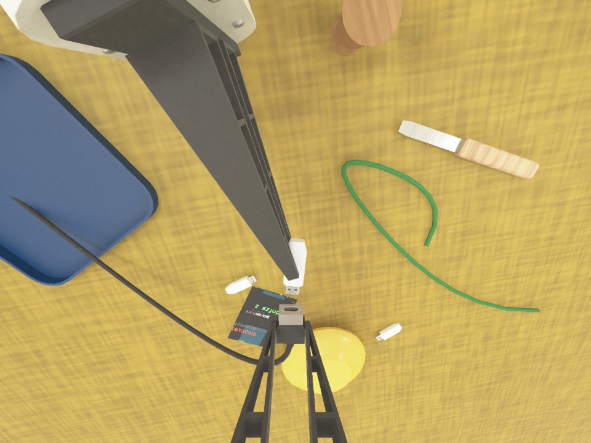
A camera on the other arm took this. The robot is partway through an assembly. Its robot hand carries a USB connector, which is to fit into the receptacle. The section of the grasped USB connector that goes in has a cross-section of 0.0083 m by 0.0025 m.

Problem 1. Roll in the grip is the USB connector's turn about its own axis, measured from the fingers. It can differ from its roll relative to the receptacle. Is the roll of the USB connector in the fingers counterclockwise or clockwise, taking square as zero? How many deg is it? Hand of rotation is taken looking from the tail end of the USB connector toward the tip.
Clockwise, 1 degree

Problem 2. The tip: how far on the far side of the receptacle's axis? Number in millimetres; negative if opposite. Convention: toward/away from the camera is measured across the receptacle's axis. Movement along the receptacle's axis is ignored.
0.3

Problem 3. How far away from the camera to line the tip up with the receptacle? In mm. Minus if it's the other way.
-0.3

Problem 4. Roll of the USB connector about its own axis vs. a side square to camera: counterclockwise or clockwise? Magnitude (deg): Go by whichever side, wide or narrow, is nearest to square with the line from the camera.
Counterclockwise, 3 degrees
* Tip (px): (292, 293)
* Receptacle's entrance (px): (290, 309)
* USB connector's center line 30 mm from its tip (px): (296, 246)
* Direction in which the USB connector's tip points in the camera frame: [-0.09, 0.94, 0.34]
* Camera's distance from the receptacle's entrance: 15.8 cm
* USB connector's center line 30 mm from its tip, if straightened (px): (292, 248)
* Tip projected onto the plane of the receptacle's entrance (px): (291, 309)
